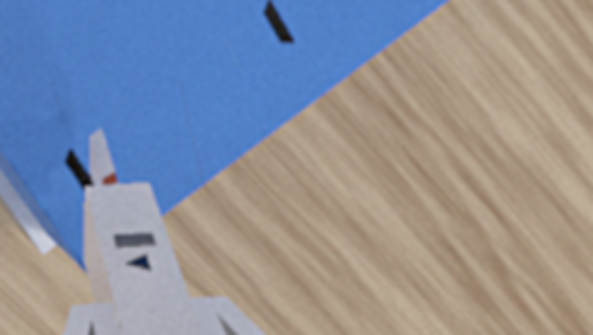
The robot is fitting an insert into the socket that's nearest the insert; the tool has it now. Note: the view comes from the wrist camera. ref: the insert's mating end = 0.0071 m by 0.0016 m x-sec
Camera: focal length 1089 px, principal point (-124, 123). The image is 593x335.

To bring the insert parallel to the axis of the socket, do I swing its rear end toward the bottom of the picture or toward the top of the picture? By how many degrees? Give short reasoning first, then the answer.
Tip at (95, 151)
30 mm back along its center line: (138, 299)
If it were straight, that would be at (202, 221)
The difference has a component of 81.5 px toward the bottom of the picture
At about 8.9 px/mm, that's 81.5 / 8.9 = 9.2 mm
Its rear end leans asin(9.2 / 30) = 18° that way, so its tip points toward the top of the picture
So: up, 18 degrees
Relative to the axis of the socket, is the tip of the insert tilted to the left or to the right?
right
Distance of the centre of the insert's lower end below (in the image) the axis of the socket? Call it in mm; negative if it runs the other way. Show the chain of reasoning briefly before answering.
Tip at (95, 151), socket at (79, 172)
Gap along the axis ≈ 6.4 mm
Pushed straight in, it lands at (77, 140)
Its miss has a component of 32.8 px toward the top of the picture
Scale that way ≈ 7.04 px/mm
Offset = 32.8 / 7.04 = 4.7 mm
So: -4.7
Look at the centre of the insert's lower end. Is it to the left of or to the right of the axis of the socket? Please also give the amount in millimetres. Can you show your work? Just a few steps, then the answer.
Tip at (95, 151), socket at (79, 172)
Gap along the axis ≈ 6.4 mm
Pushed straight in, it lands at (77, 140)
Its miss has a component of 3.4 px to the left
Scale that way ≈ 6.9 px/mm
Offset = 3.4 / 6.9 = 0.5 mm
So: left, 0.5 mm
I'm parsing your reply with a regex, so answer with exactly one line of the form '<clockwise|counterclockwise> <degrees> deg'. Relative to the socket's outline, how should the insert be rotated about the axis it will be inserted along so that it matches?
counterclockwise 29 deg
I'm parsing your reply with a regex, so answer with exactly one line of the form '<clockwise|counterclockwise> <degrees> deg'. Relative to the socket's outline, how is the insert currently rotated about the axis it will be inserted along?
clockwise 29 deg
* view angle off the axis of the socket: 26 degrees
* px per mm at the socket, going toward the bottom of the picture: 7.0
